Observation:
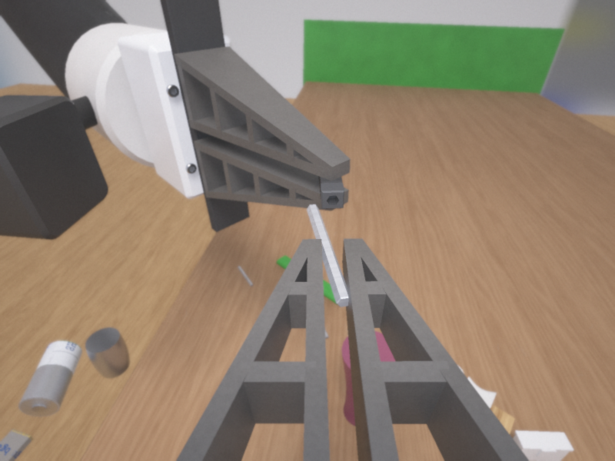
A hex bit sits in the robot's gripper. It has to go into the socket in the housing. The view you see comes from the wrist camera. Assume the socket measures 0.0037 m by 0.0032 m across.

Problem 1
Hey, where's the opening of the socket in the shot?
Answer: (332, 200)
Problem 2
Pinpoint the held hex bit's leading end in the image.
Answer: (312, 208)
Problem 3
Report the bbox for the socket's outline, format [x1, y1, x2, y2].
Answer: [326, 195, 338, 205]
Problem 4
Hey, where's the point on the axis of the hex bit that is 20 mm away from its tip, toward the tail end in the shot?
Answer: (327, 252)
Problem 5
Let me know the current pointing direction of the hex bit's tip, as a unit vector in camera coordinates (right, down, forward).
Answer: [-0.17, -0.60, 0.78]
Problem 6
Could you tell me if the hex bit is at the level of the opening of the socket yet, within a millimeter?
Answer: Yes
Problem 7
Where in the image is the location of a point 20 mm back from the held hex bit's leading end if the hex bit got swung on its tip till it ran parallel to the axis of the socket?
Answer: (314, 251)
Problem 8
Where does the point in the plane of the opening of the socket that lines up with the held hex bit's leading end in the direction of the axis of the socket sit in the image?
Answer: (312, 207)
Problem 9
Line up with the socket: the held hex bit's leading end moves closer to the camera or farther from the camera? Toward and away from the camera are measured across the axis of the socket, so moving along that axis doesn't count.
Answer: Closer
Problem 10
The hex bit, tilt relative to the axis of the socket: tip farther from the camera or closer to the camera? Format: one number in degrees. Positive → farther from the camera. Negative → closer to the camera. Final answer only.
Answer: -3
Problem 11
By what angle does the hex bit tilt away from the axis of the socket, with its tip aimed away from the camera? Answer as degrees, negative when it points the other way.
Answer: -3
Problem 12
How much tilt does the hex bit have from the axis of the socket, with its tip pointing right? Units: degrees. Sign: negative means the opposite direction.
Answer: -9
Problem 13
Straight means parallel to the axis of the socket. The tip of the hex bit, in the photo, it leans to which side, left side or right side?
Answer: left
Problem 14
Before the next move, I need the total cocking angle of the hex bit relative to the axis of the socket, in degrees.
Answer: 9
